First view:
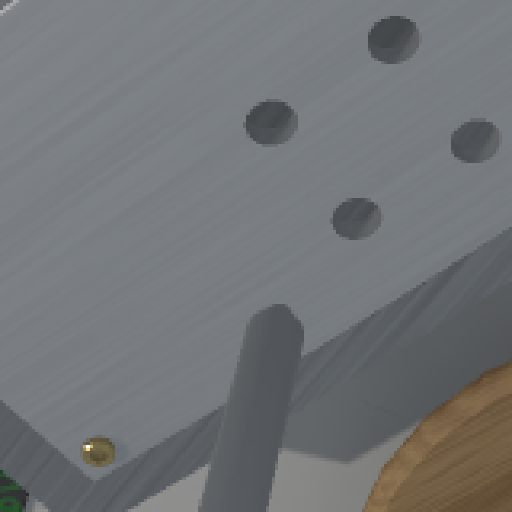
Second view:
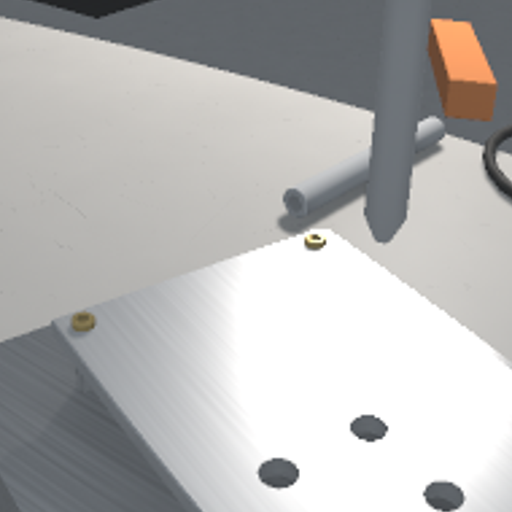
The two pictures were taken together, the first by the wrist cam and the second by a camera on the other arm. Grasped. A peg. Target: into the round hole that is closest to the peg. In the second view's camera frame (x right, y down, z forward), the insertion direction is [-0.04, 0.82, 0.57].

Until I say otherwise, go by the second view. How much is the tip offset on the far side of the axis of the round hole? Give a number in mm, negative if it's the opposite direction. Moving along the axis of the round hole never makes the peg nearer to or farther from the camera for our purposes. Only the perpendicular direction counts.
1.5

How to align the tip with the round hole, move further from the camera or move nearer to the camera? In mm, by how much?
Nearer, 1.5 mm

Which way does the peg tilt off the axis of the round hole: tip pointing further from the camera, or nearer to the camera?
Nearer

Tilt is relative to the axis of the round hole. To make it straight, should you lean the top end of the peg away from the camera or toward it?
toward

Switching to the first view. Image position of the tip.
(280, 312)

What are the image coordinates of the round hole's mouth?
(271, 123)

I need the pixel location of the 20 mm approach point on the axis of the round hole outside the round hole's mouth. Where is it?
(283, 204)

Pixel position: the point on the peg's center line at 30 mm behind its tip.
(239, 481)

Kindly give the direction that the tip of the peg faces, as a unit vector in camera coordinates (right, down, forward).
[0.21, -0.50, 0.84]

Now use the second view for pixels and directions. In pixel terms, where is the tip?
(382, 240)

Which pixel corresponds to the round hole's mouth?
(368, 427)

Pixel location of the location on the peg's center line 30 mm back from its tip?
(403, 53)

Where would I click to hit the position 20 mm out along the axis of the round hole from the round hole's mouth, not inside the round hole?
(381, 344)

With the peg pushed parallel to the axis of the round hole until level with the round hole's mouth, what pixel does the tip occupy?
(357, 420)

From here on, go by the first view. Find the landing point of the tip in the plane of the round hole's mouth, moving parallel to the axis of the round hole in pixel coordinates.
(258, 136)
